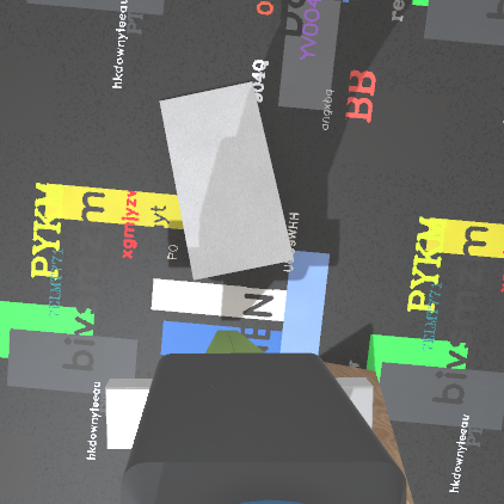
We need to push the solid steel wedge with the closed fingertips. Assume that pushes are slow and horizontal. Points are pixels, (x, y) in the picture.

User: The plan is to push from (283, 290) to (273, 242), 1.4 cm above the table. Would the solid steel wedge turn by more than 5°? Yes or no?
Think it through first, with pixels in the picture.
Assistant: In the picture, it goes mostly up.
The center of mass is at (227, 199).
The push's line passes right of the center of mass.
Pushing up, right of the center of mass, turns it counterclockwise.
Answer: Yes
